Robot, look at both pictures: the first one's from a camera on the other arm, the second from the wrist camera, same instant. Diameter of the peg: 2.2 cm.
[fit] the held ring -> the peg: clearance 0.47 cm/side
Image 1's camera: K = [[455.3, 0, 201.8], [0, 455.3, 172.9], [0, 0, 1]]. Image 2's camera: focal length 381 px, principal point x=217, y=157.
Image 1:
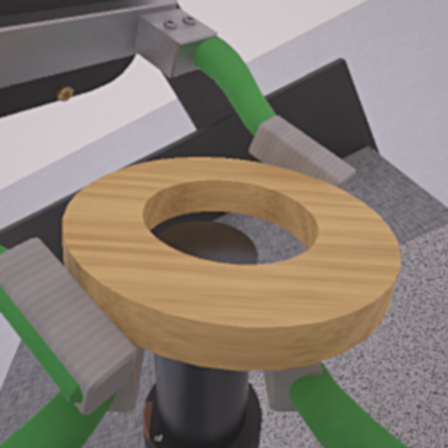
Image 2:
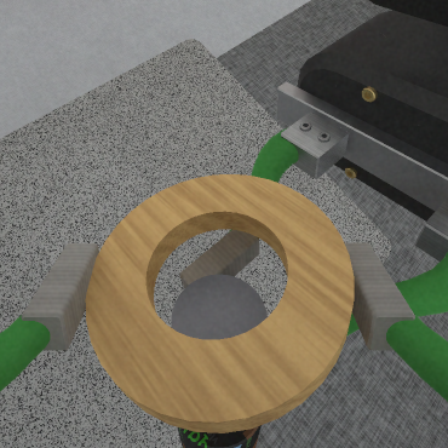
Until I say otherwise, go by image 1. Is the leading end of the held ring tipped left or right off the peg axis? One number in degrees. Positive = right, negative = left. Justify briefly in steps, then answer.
Leading end at x=226, y=249
10 mm back along its center line: x=231, y=201
If it were straight, that would be at x=227, y=204
The difference has a component of 4.1 px right
At about 5.65 px/mm, that's 4.1 / 5.65 = 0.7 mm
Its tail end leans asin(0.7 / 10) = 4° that way, so its leading end points left
Final answer: -4

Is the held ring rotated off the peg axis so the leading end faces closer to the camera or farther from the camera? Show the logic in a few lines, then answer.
Leading end at x=226, y=249
10 mm back along its center line: x=231, y=201
If it were straight, that would be at x=227, y=204
The difference has a component of 3.1 px farther from the camera
At about 3.01 px/mm, that's 3.1 / 3.01 = 1.0 mm
Its tail end leans asin(1.0 / 10) = 6° that way, so its leading end points closer to the camera
Final answer: Closer

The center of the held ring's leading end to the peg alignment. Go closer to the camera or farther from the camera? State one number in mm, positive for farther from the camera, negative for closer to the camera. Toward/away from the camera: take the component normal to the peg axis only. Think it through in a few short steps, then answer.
Image 1: leading end at x=226, y=249, peg at x=202, y=252
Image 2: leading end at x=220, y=284, peg at x=219, y=317
Let g be the gap along the axis, d the offset away from image 1's camera, and s the offset to the right in image 1
s ≈ 4.6 mm
In image 1 it looks 0.4 mm out along the axis: 0.79 g + 0.62 d - 0.02 s = 0.4
In image 2 it looks 7.2 mm out along the axis: 0.44 g - 0.57 d + 0.69 s = 7.2
Solving: g = 3.8 mm, d = -4.1 mm
Final answer: 4.1

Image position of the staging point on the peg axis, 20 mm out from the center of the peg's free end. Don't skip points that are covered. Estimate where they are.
x=202, y=162

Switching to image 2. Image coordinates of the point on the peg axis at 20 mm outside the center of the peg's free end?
x=219, y=268

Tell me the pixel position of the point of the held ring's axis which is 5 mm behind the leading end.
x=217, y=272

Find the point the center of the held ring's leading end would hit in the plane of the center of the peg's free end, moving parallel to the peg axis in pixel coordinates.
x=220, y=292

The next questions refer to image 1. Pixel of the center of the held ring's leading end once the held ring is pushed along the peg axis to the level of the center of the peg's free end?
x=225, y=265
